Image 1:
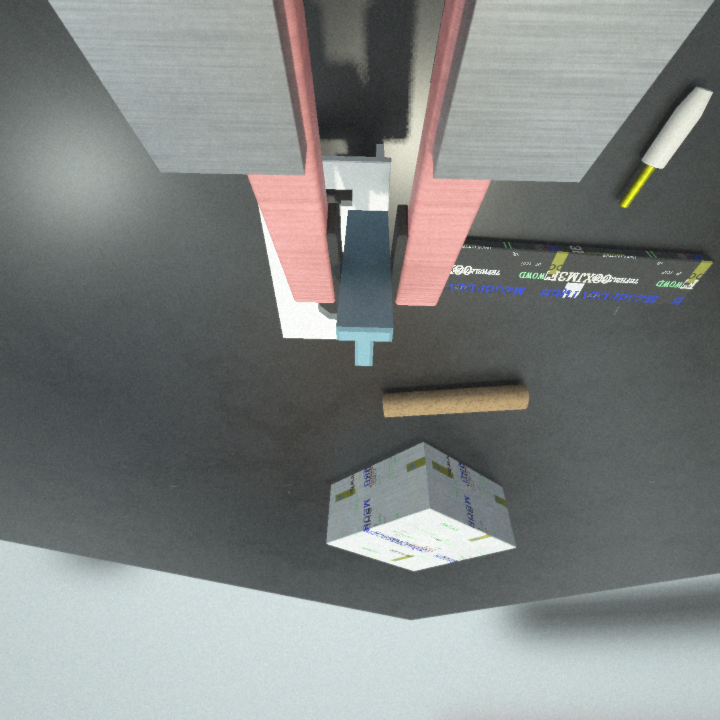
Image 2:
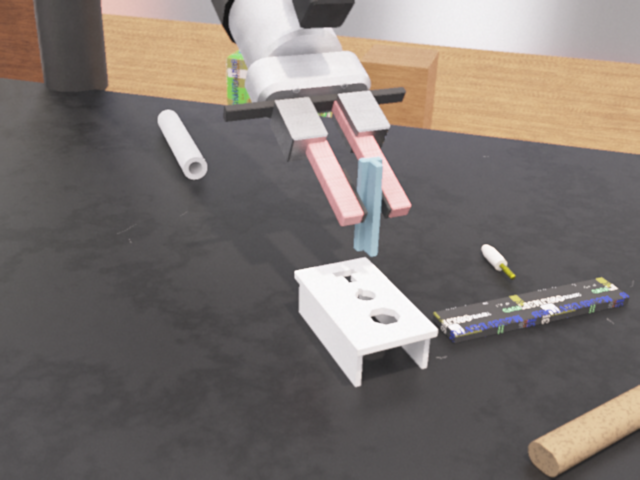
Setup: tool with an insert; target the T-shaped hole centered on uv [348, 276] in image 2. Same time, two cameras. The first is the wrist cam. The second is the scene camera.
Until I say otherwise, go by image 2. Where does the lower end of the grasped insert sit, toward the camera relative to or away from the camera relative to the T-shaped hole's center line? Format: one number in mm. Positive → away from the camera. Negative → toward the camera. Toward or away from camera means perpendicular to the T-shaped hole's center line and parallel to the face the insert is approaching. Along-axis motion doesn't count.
7.0

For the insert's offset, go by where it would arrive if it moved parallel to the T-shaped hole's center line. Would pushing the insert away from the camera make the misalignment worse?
Yes

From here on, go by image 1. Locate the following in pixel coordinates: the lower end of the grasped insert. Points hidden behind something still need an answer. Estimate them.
[367, 227]

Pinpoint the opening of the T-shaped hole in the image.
[332, 209]

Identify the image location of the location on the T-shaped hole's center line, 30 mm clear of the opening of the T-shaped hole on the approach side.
[325, 252]

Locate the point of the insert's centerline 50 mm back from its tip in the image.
[364, 322]

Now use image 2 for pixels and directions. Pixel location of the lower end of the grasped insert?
[368, 251]

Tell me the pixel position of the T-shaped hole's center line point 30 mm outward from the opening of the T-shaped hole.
[350, 233]

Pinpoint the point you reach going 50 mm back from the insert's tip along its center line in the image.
[373, 176]

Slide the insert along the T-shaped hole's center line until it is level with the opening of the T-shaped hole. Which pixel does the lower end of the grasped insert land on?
[367, 271]

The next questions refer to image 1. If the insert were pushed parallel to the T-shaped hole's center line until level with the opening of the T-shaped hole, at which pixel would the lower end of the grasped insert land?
[367, 208]
